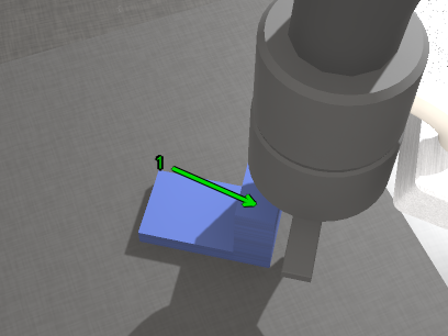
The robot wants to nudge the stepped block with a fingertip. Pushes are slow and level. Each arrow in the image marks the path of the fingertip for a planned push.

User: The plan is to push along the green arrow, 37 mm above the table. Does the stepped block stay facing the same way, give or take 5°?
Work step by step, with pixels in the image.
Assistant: The push goes from (173, 168) to (253, 203).
In the image, it goes mostly right.
The center of mass is at (237, 210). Projected to the push's height, it's at (238, 195).
The push's line passes through the center of mass.
Pushing right, through the center of mass, slides it with almost no turn.
Answer: Yes
